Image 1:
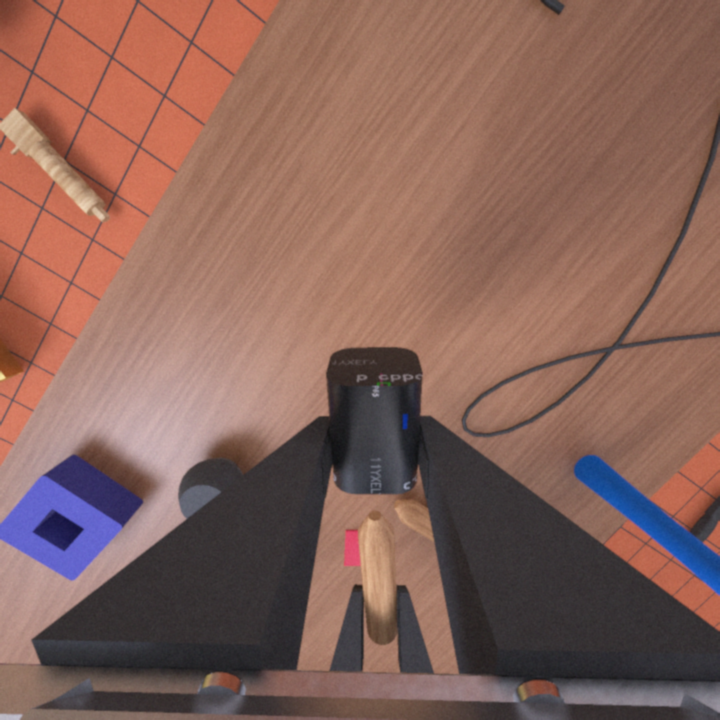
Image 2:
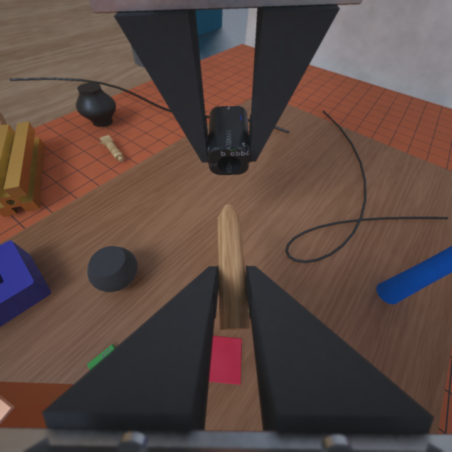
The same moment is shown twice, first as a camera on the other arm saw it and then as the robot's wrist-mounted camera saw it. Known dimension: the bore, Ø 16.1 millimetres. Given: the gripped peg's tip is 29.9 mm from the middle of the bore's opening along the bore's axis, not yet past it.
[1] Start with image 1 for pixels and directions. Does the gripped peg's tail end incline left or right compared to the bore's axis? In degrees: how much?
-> Right, 2.4°
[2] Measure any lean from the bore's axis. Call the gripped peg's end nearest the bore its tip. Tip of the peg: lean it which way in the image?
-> Right
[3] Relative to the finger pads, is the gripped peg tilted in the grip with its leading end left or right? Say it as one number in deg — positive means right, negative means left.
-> -2.4
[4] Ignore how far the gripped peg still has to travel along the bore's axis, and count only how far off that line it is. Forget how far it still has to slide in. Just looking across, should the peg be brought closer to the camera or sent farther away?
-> closer
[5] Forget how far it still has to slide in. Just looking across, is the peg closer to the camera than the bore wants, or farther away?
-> farther away
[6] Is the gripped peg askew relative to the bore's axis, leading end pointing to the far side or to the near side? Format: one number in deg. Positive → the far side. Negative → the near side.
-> 1.2
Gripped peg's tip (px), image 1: (374, 515)
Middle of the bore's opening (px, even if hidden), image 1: (376, 464)
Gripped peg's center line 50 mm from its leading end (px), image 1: (380, 598)
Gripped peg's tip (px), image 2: (228, 206)
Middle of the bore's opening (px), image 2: (229, 164)
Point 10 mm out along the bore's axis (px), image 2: (229, 176)
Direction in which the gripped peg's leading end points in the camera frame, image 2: [-0.04, -0.89, 0.46]
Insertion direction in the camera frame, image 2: [0.00, -0.90, 0.44]
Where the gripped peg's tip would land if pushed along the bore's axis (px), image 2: (228, 169)
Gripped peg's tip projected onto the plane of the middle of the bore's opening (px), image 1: (374, 455)
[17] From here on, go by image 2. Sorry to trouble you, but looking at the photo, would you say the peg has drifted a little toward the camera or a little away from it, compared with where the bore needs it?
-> away
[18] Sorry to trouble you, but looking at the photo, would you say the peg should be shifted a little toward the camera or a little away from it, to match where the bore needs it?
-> toward
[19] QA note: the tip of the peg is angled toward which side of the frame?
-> Left
